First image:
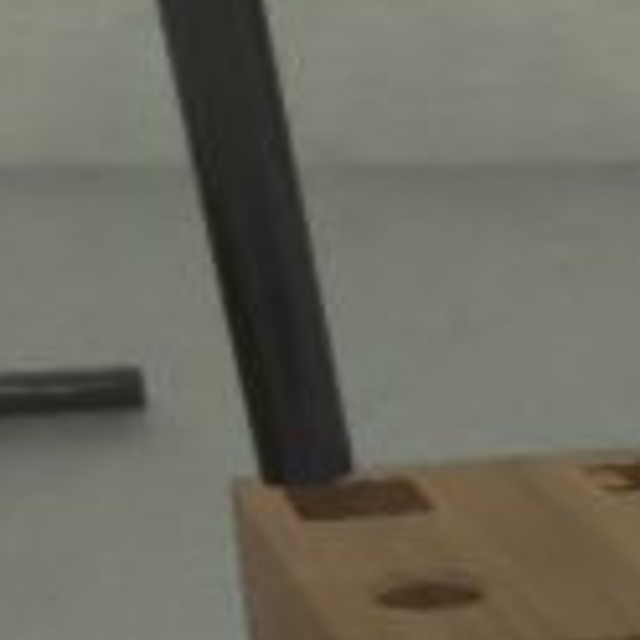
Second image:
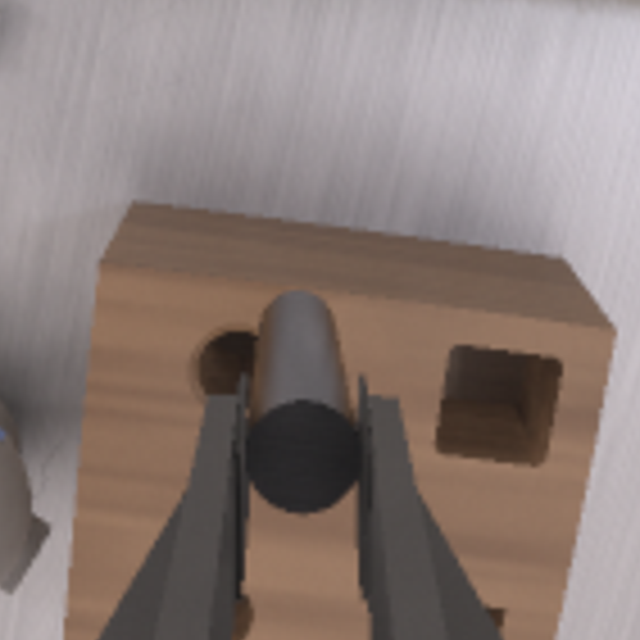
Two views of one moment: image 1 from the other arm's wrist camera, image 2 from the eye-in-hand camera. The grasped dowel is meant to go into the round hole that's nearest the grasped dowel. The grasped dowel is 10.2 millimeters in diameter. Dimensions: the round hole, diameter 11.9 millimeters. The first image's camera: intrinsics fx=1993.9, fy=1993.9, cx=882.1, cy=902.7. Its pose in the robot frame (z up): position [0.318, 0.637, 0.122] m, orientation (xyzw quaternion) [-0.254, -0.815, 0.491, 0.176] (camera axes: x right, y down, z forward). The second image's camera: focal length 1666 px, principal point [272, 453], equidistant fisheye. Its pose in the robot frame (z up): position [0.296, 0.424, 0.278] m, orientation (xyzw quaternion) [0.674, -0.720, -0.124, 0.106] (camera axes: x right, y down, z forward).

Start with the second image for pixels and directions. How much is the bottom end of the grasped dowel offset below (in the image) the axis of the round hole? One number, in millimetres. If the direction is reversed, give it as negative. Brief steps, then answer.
Tip at [297, 328], round hole at [237, 372]
Gap along the axis ≈ 12.0 mm
Pushed straight in, it lands at [297, 307]
Its miss has a component of 66.0 px toward the top of the picture
Scale that way ≈ 6.83 px/mm
Offset = 66.0 / 6.83 = 9.7 mm
Answer: -9.7
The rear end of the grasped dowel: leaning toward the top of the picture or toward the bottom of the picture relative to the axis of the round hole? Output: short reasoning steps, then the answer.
Tip at [297, 328]
50 mm back along its center line: [300, 396]
If it were straight, that would be at [297, 446]
The difference has a component of 48.8 px toward the top of the picture
At about 9.11 px/mm, that's 48.8 / 9.11 = 5.4 mm
Its rear end leans asin(5.4 / 50) = 6° that way, so its tip points toward the bottom of the picture
Answer: up
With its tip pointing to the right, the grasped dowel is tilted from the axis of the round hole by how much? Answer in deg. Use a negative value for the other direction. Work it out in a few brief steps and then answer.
Tip at [297, 328]
50 mm back along its center line: [300, 396]
If it were straight, that would be at [297, 446]
The difference has a component of 2.8 px to the right
At about 9.56 px/mm, that's 2.8 / 9.56 = 0.3 mm
Its rear end leans asin(0.3 / 50) = 0° that way
Answer: 0
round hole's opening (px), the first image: [428, 589]
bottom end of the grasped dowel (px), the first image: [308, 473]
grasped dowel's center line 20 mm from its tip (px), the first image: [269, 286]
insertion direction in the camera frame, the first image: [-0.04, 0.89, 0.46]
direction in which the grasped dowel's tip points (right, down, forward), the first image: [0.06, 0.86, 0.50]
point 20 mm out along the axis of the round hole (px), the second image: [232, 414]
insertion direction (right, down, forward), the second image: [0.01, -0.32, 0.95]
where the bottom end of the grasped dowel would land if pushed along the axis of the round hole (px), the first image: [318, 579]
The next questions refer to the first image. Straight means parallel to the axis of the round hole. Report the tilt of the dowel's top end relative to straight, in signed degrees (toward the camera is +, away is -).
+2°
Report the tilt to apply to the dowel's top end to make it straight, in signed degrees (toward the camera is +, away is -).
-2°
